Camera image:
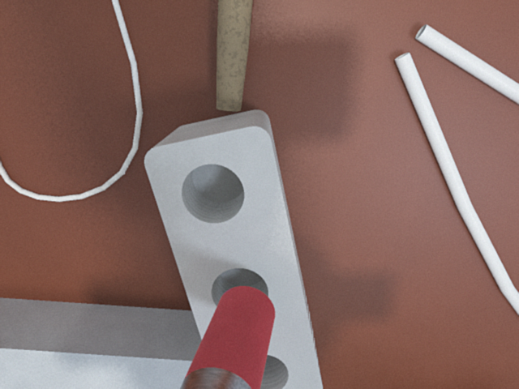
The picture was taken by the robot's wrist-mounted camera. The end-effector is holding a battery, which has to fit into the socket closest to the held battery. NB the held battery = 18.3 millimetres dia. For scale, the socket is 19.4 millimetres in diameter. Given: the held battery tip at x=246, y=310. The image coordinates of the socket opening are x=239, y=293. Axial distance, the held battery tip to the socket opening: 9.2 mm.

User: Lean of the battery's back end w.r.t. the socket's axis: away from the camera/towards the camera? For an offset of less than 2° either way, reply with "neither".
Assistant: neither
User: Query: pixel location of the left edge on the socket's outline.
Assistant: x=211, y=290
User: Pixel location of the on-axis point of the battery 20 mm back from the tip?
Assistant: x=231, y=356
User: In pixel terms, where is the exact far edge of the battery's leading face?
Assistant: x=244, y=333
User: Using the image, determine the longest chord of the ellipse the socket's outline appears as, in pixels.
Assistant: 57
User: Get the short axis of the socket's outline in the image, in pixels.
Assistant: 48
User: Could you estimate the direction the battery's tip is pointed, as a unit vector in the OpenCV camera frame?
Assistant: [0.17, -0.34, 0.93]
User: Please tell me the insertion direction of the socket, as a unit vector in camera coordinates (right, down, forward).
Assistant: [0.01, -0.33, 0.94]
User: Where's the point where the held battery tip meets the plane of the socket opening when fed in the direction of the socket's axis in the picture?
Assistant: x=248, y=293
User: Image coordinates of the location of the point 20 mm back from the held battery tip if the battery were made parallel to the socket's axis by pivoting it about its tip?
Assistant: x=243, y=356
